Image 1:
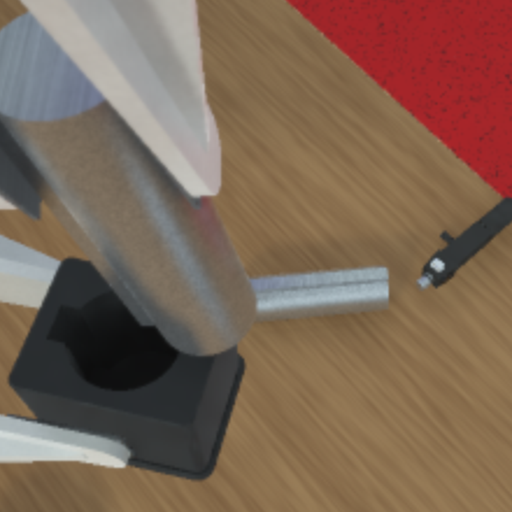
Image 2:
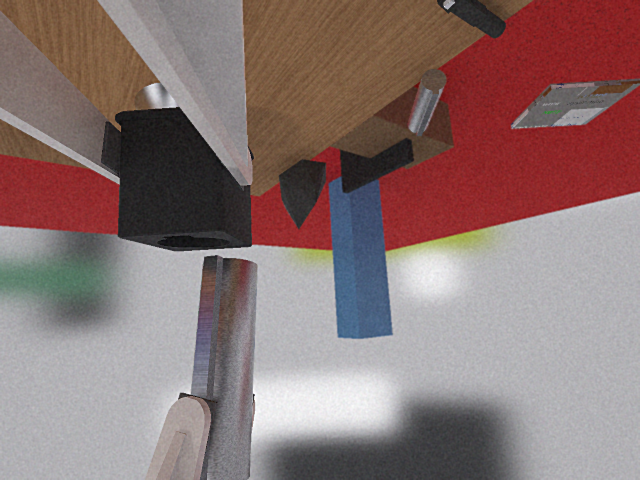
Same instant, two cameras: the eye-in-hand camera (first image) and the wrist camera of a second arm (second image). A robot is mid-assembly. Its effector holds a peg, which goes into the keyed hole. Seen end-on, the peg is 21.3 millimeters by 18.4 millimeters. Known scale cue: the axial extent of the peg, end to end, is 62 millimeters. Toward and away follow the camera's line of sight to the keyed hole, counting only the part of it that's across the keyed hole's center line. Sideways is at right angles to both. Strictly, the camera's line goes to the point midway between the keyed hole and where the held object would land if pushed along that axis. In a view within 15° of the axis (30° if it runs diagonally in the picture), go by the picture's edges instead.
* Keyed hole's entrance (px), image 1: (124, 338)
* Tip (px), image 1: (208, 310)
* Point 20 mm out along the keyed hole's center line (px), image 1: (104, 288)
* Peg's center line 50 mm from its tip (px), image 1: (100, 129)
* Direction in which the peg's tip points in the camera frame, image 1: [0.06, 0.44, 0.90]
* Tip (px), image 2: (230, 265)
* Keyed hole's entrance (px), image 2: (194, 243)
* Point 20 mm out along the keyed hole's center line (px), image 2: (195, 309)
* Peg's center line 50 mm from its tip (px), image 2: (219, 429)
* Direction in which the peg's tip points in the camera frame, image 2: [-0.03, -0.94, 0.34]
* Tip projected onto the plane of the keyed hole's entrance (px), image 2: (230, 247)
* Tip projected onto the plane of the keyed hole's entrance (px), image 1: (210, 324)
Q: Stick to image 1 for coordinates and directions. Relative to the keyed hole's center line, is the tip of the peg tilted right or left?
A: Right
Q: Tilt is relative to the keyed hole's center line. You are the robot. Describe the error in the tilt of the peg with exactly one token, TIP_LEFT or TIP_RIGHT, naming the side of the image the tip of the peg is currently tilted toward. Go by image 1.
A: TIP_RIGHT
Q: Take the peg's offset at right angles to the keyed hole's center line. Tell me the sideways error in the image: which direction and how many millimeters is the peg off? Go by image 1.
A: Right, 15.7 mm
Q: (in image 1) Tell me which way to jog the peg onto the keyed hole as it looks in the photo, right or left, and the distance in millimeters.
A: Left, 15.7 millimeters
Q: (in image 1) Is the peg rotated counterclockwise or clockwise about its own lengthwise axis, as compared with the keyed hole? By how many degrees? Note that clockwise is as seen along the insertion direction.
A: Counterclockwise, 13°
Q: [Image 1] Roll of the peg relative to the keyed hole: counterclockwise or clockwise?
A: Counterclockwise
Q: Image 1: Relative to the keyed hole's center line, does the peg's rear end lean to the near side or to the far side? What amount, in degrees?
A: Far side, 5°
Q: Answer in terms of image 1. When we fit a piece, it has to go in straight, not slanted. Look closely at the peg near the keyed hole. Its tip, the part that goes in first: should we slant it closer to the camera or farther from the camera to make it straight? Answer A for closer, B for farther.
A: B
